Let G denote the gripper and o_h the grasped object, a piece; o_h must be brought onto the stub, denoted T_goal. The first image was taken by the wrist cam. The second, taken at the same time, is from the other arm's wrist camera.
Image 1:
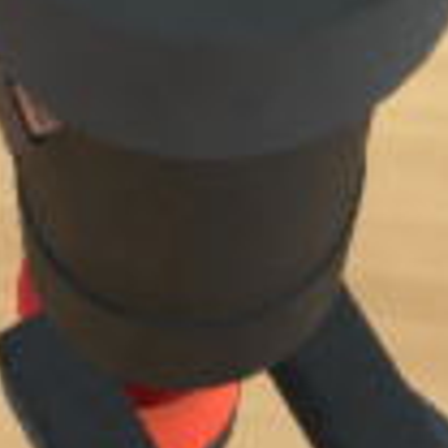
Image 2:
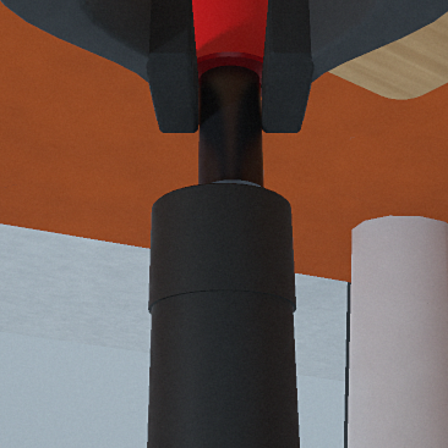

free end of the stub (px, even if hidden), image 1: (134, 209)
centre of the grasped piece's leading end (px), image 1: (185, 231)
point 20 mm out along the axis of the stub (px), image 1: (135, 120)
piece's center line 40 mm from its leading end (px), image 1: (198, 32)
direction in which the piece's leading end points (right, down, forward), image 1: [-0.05, 0.41, 0.91]
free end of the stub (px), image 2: (231, 192)
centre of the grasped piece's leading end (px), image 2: (221, 209)
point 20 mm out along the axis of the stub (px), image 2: (232, 308)
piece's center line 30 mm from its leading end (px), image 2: (223, 400)
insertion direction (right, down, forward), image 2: [-0.01, -0.88, 0.47]
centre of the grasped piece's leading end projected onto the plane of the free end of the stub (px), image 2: (221, 183)
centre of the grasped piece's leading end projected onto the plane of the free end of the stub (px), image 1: (184, 249)
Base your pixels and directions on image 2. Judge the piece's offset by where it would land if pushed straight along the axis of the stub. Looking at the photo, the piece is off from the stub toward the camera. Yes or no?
Yes
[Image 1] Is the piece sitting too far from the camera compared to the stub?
No
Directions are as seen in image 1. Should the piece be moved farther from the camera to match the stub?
Yes
